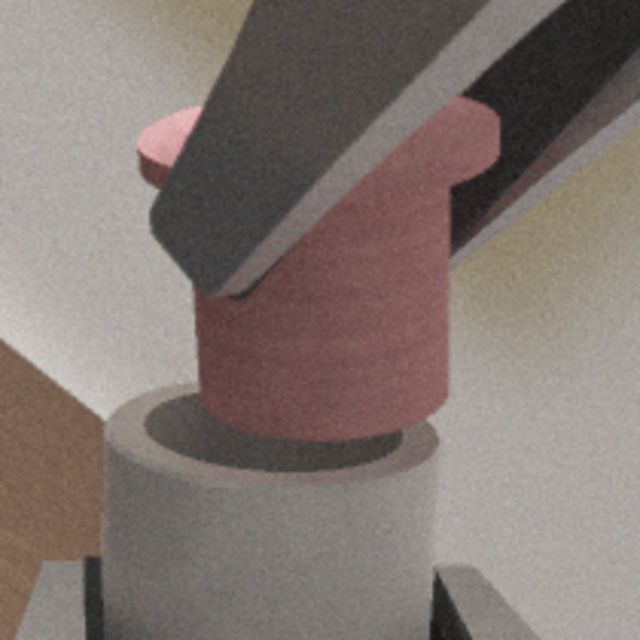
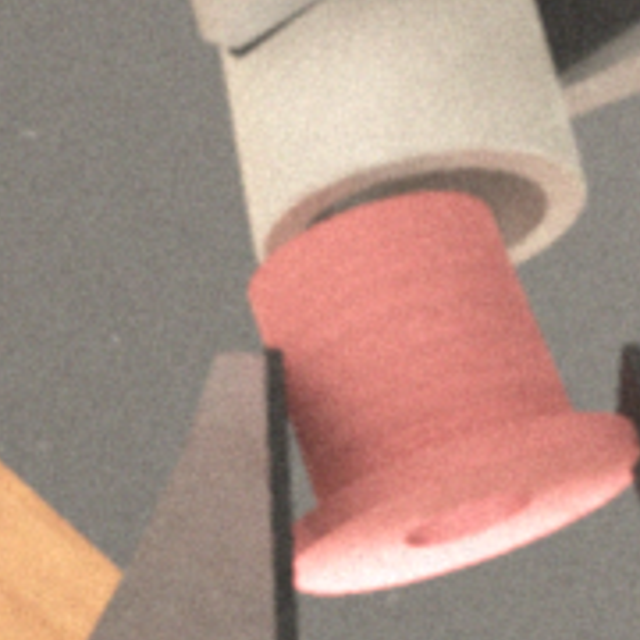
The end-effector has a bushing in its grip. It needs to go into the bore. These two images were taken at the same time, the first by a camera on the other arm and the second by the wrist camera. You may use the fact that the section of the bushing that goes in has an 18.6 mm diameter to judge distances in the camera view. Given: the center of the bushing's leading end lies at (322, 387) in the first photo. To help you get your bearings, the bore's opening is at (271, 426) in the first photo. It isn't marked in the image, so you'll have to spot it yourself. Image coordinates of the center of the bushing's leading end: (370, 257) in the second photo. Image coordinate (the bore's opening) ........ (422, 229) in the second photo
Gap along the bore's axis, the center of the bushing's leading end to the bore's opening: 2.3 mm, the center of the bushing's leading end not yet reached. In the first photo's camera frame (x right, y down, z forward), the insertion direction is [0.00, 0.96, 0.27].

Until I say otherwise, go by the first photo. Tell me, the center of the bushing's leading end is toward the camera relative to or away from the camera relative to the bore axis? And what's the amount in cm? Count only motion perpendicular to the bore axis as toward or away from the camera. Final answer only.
away, 0.3 cm
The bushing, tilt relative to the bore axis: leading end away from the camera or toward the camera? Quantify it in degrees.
away, 6.8 degrees
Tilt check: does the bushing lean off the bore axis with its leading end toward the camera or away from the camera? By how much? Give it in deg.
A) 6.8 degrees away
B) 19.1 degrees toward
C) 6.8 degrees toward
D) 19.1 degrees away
A
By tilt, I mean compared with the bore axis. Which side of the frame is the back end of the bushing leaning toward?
Left
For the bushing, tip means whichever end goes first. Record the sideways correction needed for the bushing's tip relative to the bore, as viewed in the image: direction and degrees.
Left, 4.6°
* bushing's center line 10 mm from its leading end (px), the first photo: (318, 262)
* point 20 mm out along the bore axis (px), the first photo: (283, 159)
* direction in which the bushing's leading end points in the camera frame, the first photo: [0.10, 0.93, 0.36]
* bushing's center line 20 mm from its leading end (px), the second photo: (467, 519)
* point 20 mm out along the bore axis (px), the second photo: (482, 491)
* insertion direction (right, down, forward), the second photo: [-0.14, -0.85, 0.51]
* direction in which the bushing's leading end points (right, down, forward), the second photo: [-0.28, -0.82, 0.49]
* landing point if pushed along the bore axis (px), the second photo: (364, 228)
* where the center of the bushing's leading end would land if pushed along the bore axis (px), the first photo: (320, 416)
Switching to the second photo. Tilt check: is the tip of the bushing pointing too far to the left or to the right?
left
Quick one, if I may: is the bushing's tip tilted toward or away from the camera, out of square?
Toward
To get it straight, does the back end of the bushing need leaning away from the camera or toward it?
Toward the camera
